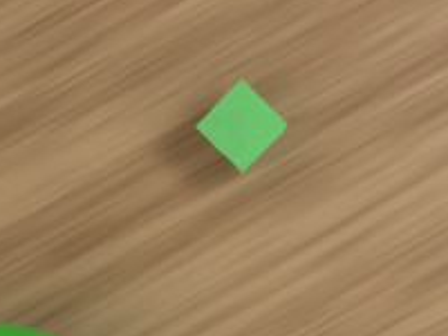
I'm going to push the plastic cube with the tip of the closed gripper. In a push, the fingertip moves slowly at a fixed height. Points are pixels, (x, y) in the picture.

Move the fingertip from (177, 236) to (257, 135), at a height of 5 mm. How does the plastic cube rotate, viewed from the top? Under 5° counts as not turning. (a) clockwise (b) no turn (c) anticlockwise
c
